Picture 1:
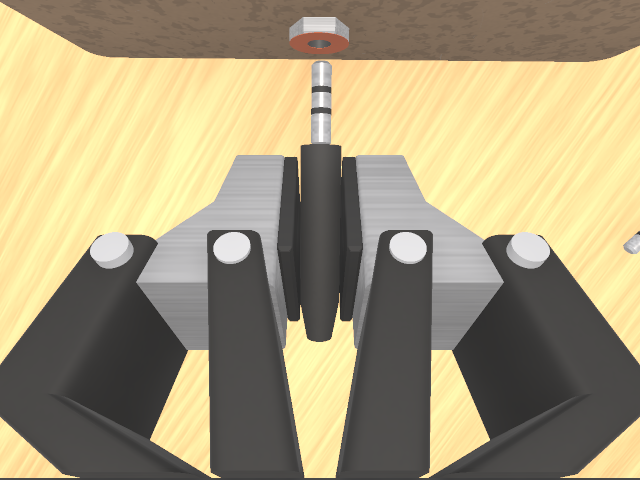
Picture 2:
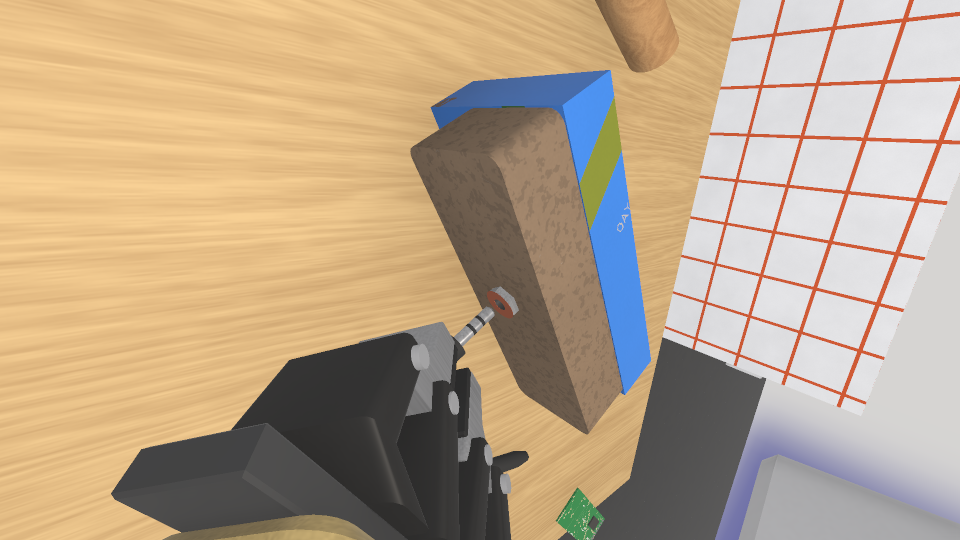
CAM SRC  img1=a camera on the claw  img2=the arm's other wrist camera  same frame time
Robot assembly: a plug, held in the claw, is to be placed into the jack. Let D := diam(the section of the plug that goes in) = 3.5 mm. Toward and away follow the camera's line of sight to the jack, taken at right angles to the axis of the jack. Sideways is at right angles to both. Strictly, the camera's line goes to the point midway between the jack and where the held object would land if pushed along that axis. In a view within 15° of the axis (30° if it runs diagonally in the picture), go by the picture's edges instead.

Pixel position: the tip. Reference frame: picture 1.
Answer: (321,62)

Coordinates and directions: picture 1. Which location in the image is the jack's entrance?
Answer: (319,43)

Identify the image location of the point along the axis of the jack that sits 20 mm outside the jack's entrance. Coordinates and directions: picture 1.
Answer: (318,165)

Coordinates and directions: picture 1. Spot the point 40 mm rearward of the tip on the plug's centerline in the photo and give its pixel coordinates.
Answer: (319,288)

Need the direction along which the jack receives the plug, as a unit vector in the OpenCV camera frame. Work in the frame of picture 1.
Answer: [0.01, -0.99, -0.14]

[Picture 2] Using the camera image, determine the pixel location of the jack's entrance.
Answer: (499,304)

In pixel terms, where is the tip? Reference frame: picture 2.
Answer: (491,310)

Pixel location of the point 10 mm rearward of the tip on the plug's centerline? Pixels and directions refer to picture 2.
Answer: (466,333)

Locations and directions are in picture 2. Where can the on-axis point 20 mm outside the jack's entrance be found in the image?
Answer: (448,353)

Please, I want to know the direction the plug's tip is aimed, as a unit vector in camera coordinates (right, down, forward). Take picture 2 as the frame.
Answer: [0.68, -0.61, 0.40]

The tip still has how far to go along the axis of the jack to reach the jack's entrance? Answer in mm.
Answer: 2.6 mm

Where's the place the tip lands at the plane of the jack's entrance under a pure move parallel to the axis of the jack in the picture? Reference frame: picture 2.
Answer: (497,304)

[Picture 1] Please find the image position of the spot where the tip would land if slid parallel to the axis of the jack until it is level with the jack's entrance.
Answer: (321,46)

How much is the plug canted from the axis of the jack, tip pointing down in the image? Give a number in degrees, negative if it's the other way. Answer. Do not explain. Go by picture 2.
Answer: 0

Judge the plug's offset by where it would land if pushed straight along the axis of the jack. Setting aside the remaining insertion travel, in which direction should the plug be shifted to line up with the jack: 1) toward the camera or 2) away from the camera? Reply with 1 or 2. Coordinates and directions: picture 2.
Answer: 1

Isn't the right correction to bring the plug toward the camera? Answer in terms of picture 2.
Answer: Yes
